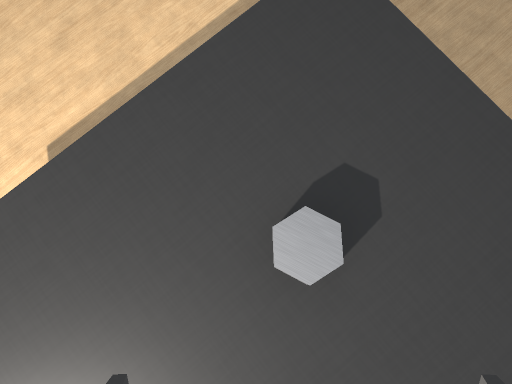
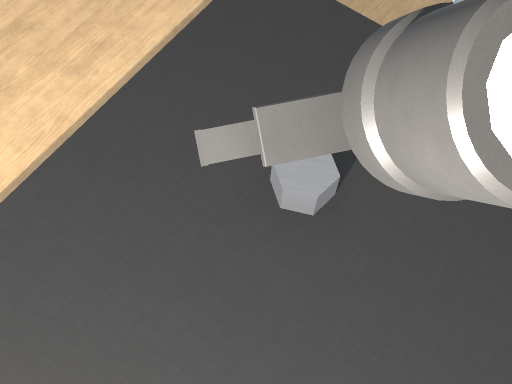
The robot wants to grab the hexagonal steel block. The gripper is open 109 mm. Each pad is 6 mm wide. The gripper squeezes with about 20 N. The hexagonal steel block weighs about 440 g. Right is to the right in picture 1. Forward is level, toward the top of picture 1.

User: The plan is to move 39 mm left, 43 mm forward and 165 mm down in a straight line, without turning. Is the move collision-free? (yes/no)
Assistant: no
